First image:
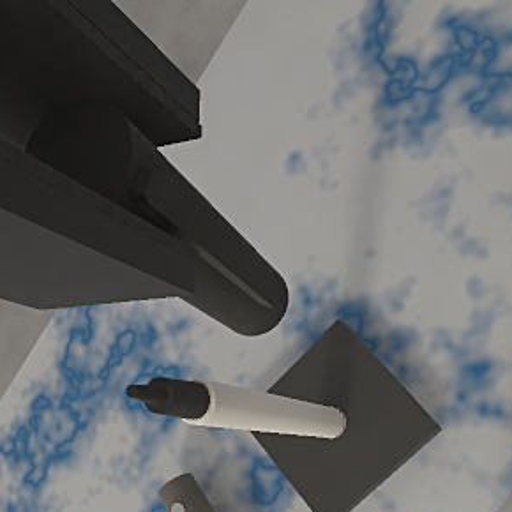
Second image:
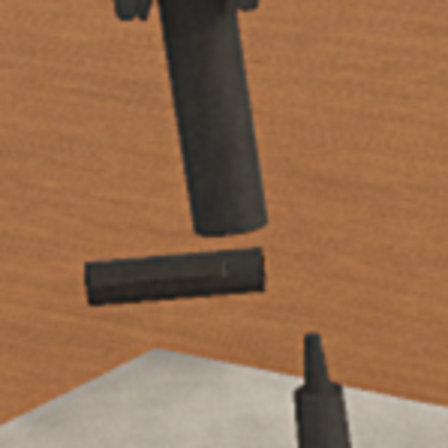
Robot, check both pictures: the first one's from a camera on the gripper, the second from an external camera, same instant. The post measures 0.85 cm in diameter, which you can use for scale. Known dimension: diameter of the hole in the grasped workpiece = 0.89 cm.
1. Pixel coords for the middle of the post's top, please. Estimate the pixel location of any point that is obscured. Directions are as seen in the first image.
[131, 390]
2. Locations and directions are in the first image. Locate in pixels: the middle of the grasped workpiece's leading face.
[254, 301]
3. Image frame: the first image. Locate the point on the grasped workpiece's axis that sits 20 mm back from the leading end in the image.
[201, 258]
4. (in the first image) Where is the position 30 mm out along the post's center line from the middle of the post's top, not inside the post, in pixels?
[1, 370]
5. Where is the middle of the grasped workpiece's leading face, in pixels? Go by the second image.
[231, 228]
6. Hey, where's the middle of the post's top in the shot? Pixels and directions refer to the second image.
[311, 335]
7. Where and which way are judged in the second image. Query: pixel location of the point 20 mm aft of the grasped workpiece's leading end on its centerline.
[211, 100]
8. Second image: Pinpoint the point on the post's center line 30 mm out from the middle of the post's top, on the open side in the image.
[289, 139]
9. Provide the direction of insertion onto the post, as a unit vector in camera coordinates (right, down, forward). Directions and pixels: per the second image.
[0.07, 0.87, 0.49]
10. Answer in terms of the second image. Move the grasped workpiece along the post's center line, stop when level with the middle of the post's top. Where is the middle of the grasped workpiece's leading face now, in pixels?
[237, 274]
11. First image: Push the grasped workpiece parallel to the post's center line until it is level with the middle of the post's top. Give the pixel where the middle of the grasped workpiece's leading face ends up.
[274, 311]
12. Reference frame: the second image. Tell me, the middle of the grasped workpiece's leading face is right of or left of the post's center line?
Left
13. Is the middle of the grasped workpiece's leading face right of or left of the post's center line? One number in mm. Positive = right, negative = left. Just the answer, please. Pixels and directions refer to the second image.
-10.3
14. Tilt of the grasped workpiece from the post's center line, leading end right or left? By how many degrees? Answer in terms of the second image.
2° right
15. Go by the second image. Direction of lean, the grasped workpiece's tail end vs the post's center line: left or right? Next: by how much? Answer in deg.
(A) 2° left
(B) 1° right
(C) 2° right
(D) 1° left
A
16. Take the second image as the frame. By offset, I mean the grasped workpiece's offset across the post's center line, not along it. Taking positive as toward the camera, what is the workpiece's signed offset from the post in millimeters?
-31.1 mm
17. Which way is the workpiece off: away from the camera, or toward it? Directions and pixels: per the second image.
away
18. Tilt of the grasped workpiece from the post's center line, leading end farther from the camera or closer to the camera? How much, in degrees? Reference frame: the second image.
7° closer
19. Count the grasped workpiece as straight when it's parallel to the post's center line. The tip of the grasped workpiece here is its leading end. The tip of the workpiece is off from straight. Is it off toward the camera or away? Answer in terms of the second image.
toward
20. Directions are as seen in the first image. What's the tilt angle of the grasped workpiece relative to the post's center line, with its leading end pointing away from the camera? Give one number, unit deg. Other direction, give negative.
+5
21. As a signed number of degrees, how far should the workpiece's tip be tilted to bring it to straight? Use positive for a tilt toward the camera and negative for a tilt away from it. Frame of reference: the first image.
+5°
